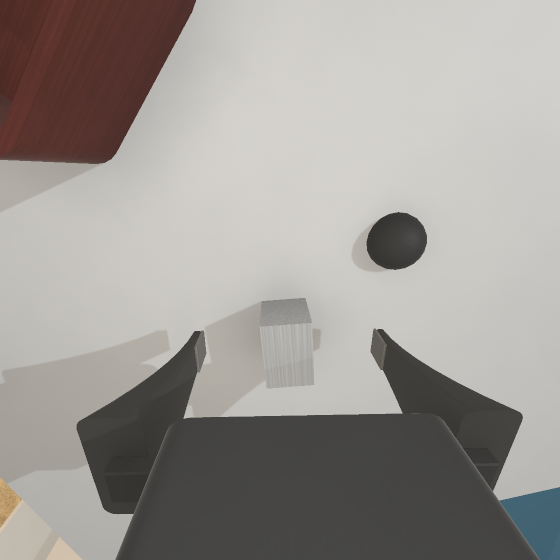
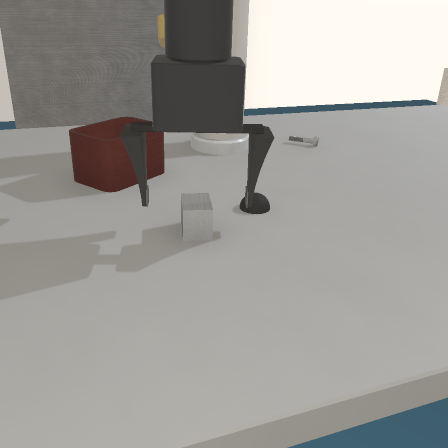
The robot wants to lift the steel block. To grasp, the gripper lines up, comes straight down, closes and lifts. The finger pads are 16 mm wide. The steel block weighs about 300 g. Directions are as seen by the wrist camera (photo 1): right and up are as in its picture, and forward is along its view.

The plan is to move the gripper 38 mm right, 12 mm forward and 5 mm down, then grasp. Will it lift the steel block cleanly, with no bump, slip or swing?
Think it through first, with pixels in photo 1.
Open fingertips: (272, 346) and (426, 344)
Their height above the table: 18 mm
Way in: a finger hits the steel block at (271, 371).
Answer: No

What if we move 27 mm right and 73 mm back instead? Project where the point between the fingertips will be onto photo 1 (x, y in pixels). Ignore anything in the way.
(382, 390)

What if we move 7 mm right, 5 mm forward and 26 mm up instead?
(301, 295)

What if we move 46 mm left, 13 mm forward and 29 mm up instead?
(215, 290)
